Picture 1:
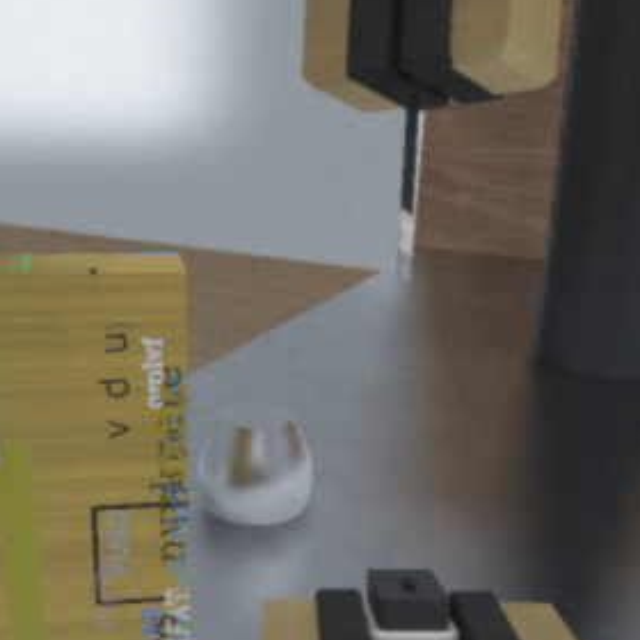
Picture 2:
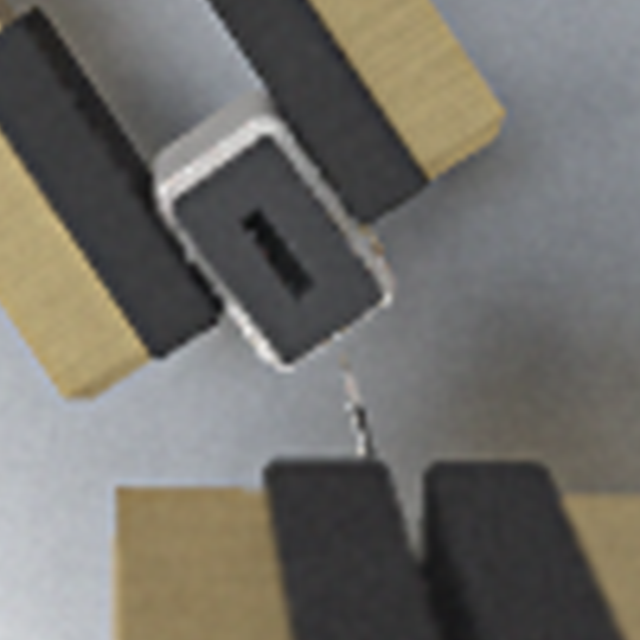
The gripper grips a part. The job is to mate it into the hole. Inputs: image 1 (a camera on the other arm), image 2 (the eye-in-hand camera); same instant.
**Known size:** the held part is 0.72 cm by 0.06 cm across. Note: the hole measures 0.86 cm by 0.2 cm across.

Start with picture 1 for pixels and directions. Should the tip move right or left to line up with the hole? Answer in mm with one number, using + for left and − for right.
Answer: -2
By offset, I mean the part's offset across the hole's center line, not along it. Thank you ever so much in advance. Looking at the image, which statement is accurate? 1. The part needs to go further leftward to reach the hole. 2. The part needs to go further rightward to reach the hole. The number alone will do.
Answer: 2
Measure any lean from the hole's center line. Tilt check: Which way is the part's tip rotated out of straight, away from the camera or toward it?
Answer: The tip is rotated 5° toward the camera.
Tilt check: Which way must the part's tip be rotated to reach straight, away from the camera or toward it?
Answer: The tip must be rotated 5° away from the camera.
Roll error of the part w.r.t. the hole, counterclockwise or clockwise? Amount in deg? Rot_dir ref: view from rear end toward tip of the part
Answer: clockwise, 22 degrees
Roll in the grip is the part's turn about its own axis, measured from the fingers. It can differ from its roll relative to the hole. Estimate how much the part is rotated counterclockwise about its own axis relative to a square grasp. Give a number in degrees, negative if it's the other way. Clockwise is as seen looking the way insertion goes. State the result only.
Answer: 15
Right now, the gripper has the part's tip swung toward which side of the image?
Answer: Left
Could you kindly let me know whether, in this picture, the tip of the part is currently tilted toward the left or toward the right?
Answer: The tip is tilted toward the left.
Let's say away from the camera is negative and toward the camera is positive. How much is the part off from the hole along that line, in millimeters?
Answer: -2 mm
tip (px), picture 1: [403, 278]
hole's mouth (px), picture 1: [406, 583]
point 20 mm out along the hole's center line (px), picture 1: [410, 462]
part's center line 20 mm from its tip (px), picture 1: [410, 148]
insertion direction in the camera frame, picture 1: [0.00, 0.99, 0.16]
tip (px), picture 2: [354, 402]
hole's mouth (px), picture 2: [278, 254]
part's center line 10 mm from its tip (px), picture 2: [368, 452]
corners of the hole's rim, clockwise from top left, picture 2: [241, 222], [259, 209], [316, 287], [298, 300]
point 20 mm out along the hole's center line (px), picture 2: [292, 302]
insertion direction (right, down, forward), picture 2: [0.04, -0.12, 0.99]
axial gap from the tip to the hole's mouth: 49 mm
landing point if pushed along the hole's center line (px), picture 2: [307, 264]
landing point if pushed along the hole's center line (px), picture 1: [395, 579]
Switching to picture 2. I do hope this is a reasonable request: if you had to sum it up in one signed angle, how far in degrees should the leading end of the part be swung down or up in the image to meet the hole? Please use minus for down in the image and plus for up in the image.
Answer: -6°
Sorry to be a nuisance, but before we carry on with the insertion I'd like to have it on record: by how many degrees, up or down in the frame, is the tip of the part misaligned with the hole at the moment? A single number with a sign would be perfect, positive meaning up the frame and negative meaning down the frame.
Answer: +6°
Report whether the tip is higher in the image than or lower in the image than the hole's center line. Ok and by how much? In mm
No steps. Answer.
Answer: lower, 1 mm
